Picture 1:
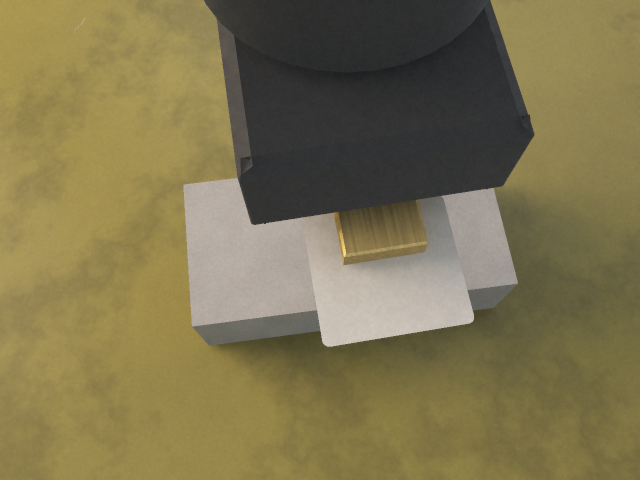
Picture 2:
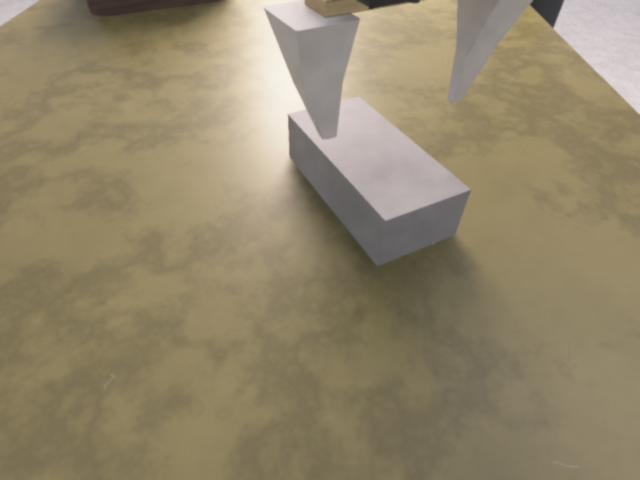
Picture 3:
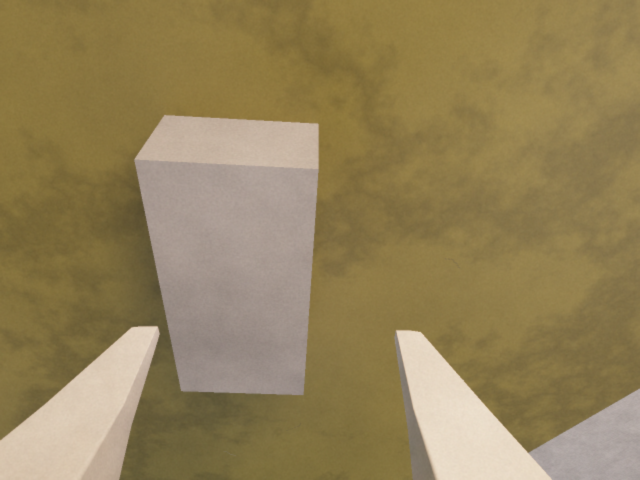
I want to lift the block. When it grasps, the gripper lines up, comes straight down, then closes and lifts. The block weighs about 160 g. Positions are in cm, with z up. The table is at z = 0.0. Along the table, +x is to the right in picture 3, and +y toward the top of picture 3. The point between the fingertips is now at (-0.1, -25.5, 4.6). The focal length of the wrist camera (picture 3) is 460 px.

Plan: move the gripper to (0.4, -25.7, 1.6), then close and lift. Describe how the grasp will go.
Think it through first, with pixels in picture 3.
Open fingertips: (194, 273) and (397, 276)
Their height above the table: 1.6 cm
Way in: a finger hits the block at (184, 298).
Answer: A finger hits the block on the way in.

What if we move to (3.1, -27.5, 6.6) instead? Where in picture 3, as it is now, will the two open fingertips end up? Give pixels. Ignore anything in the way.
(256, 421) and (497, 424)

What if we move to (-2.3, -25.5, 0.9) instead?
(127, 257) and (325, 261)

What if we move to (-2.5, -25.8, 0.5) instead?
(127, 256) and (320, 260)

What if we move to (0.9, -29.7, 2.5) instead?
(217, 359) and (402, 362)

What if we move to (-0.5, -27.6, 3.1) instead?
(171, 338) and (375, 341)

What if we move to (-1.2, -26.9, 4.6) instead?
(134, 357) and (358, 361)
